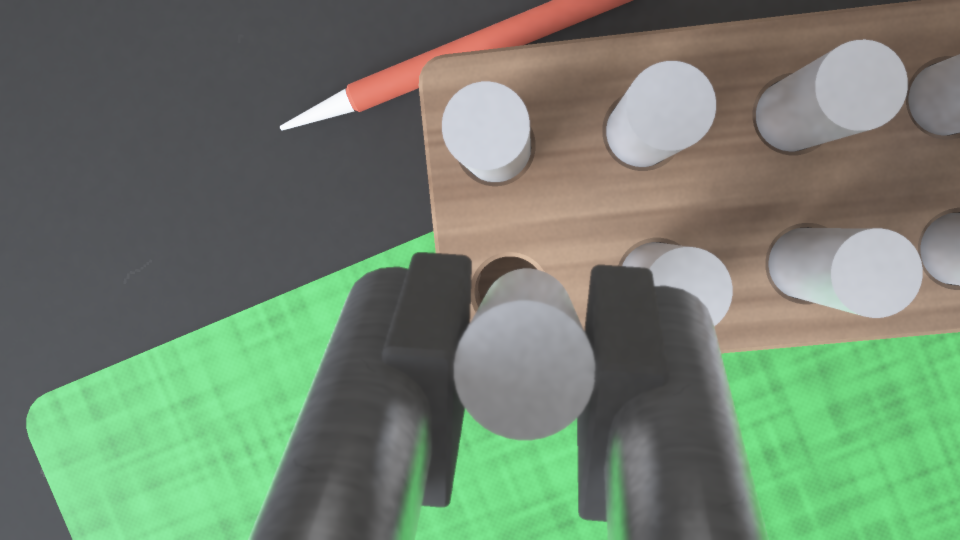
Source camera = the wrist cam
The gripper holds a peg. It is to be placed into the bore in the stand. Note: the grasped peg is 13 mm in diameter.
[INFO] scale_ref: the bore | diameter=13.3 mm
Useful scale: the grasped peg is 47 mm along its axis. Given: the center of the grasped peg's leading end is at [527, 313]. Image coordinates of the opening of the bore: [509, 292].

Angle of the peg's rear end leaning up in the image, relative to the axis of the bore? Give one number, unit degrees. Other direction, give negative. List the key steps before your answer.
Leading end at [527, 313]
30 mm back along its center line: [525, 344]
If it were straight, that would be at [525, 340]
The difference has a component of 4.2 px down in the image
At about 9.0 px/mm, that's 4.2 / 9.0 = 0.5 mm
Its rear end leans asin(0.5 / 30) = 1° that way, so its leading end points up in the image
So: -1
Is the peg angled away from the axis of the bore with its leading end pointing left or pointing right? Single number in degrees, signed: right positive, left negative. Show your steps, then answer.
Leading end at [527, 313]
30 mm back along its center line: [525, 344]
If it were straight, that would be at [525, 340]
The difference has a component of 0.6 px right
At about 9.06 px/mm, that's 0.6 / 9.06 = 0.1 mm
Its rear end leans asin(0.1 / 30) = 0° that way
So: 0
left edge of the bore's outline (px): [474, 291]
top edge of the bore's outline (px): [509, 256]
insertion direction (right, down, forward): [0.06, -0.05, 1.00]
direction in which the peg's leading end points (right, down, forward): [0.06, -0.06, 1.00]
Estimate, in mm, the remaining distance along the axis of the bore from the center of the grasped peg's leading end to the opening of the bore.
Can't tell exactly from nearly end-on: roughly 30 to 48 mm. A side view would settle it.
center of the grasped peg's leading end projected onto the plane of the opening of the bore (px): [528, 293]
